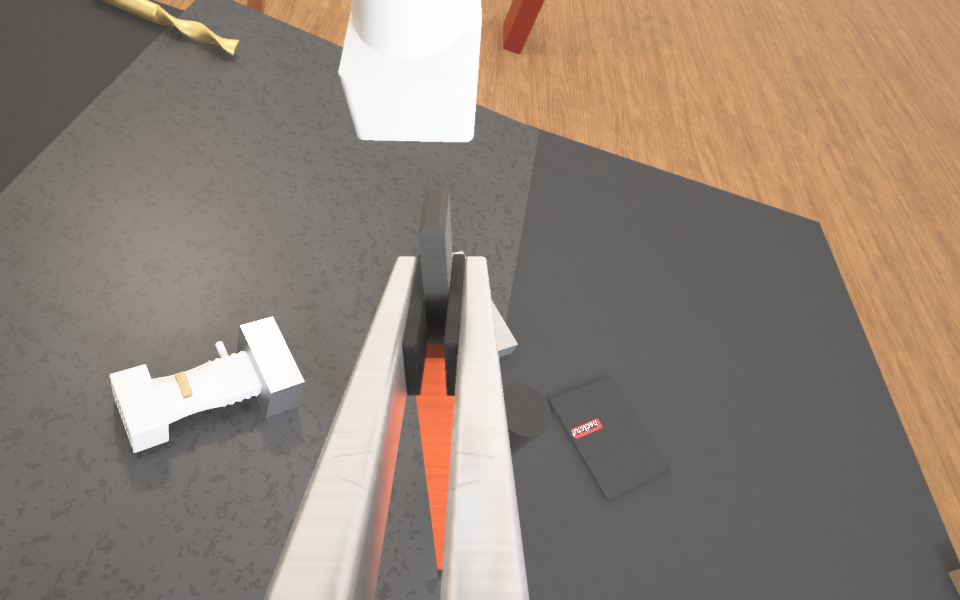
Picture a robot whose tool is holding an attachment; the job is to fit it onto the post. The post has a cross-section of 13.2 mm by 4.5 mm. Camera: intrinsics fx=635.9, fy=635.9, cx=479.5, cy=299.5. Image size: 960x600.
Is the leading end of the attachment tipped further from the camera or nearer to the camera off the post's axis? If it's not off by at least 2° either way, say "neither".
Further
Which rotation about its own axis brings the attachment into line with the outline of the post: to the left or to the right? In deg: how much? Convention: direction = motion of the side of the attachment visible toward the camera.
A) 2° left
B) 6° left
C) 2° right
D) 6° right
C
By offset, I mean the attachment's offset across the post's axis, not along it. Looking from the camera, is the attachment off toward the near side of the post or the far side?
Near side
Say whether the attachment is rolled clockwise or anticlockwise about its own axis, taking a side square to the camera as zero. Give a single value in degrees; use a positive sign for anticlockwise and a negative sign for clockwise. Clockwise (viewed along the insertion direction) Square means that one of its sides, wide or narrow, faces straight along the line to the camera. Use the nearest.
-11
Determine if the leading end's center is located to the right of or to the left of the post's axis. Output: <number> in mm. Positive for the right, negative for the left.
-0.3
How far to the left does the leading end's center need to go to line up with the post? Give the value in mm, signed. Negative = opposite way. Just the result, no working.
-0.3
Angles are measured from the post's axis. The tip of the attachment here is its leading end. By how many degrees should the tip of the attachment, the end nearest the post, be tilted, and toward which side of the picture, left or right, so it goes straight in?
3° to the left
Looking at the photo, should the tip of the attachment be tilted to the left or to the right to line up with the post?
To the left.
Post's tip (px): (433, 207)
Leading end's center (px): (422, 75)
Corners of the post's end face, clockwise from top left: (429, 189), (442, 189), (438, 225), (424, 225)
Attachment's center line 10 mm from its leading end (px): (414, 17)
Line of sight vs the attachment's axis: 46°
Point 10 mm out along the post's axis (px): (430, 155)
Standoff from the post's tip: 23.9 mm
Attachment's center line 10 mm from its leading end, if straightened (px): (417, 3)
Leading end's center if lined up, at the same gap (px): (424, 71)
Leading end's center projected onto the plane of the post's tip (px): (432, 212)
